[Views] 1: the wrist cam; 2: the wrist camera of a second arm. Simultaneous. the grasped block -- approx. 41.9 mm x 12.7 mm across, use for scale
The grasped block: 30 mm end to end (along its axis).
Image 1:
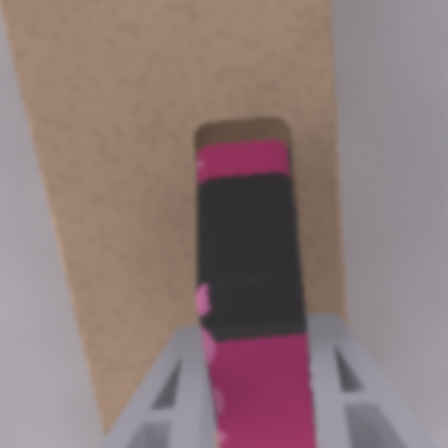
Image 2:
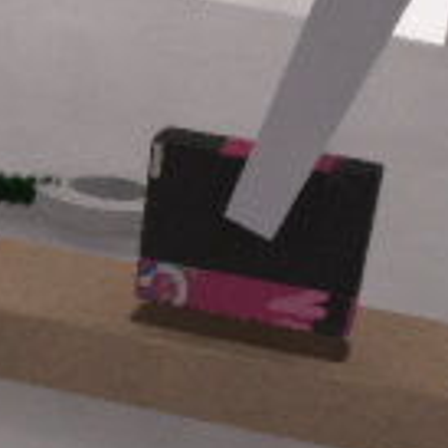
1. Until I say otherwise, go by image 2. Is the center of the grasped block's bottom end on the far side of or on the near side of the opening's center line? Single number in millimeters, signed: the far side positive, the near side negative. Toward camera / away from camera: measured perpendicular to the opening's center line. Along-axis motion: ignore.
0.0

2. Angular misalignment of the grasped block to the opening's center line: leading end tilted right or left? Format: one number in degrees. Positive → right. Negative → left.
0.0
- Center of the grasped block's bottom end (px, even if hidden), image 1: (255, 265)
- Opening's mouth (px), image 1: (254, 246)
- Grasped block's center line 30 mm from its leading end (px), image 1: (264, 410)
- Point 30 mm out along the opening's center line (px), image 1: (262, 385)
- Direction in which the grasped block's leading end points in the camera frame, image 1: [-0.07, -0.68, 0.73]
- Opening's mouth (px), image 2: (240, 330)
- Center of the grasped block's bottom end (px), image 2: (244, 307)
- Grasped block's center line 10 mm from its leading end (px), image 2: (252, 257)
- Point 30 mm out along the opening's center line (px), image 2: (264, 177)
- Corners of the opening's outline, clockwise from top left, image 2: (142, 299), (353, 340), (345, 364), (126, 321)
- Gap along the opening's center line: 4.7 mm
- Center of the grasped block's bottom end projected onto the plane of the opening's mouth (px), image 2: (240, 330)
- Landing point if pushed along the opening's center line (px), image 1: (254, 246)
